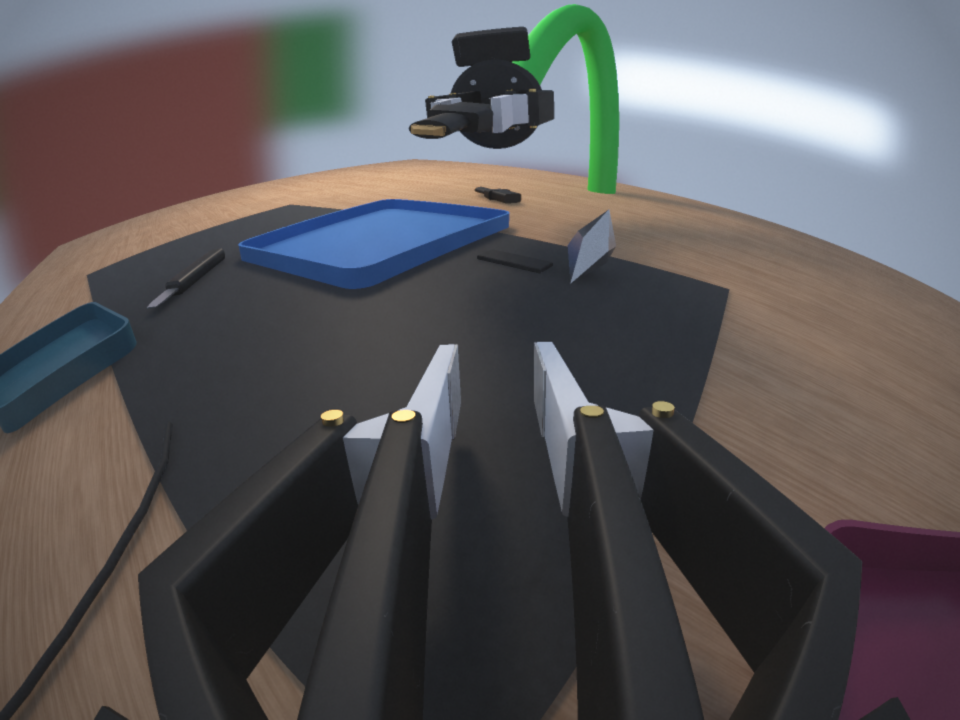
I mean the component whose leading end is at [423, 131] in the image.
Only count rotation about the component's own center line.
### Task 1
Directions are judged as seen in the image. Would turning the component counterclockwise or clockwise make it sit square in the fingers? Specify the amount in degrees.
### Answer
9 degrees counterclockwise
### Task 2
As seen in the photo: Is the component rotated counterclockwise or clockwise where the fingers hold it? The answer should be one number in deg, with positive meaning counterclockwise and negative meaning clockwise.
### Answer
-9
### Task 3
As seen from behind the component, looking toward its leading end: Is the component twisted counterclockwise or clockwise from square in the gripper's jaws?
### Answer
counterclockwise
